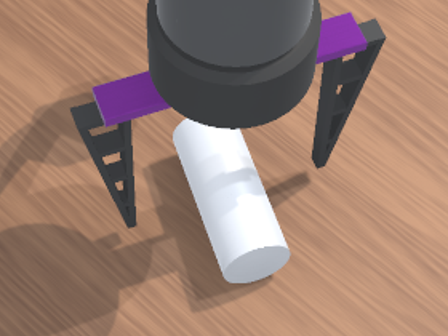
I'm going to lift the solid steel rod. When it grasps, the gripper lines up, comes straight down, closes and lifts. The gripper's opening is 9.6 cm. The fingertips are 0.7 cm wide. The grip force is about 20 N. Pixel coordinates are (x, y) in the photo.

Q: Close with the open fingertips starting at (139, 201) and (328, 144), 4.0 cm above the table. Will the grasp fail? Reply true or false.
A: true
